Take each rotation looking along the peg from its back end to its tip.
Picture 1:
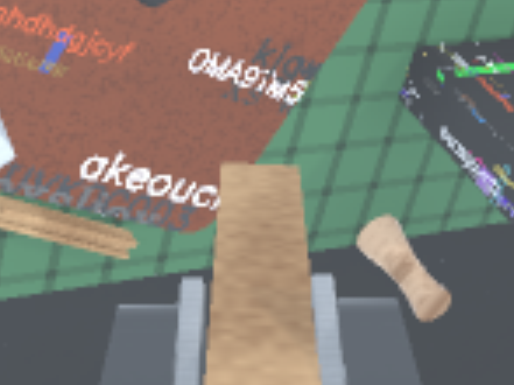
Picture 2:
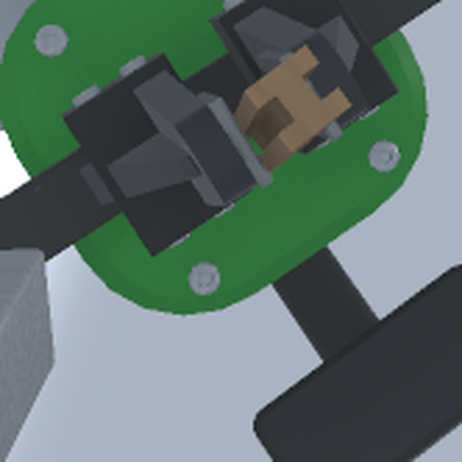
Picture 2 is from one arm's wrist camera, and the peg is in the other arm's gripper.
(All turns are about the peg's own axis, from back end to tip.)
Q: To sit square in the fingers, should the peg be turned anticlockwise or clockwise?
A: Anticlockwise
